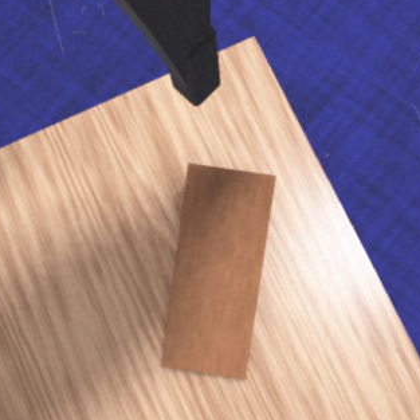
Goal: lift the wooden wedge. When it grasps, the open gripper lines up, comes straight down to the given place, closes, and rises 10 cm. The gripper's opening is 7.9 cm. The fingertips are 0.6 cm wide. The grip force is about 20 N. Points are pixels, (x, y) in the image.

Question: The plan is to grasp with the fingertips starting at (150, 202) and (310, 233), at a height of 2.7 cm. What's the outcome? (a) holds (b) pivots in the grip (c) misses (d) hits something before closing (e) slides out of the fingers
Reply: c
